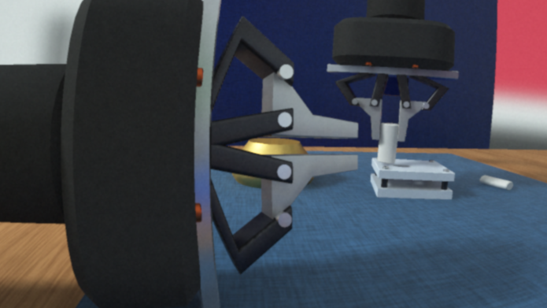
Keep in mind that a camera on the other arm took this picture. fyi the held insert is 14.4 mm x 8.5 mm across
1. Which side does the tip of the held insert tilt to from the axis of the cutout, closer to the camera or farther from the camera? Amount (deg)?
farther, 4 degrees
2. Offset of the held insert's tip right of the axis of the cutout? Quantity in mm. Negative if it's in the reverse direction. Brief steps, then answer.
Tip at [386, 162], cutout at [402, 166]
Gap along the axis ≈ 2.2 mm
Pushed straight in, it lands at [385, 164]
Its miss has a component of 16.8 px left
Scale that way ≈ 1.25 px/mm
Offset = 16.8 / 1.25 = 13.4 mm
So: -13.4
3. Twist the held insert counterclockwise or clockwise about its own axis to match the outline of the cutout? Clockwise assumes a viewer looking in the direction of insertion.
counterclockwise
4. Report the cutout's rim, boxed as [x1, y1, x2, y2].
[392, 164, 412, 167]
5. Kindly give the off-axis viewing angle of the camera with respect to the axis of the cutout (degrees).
80 degrees
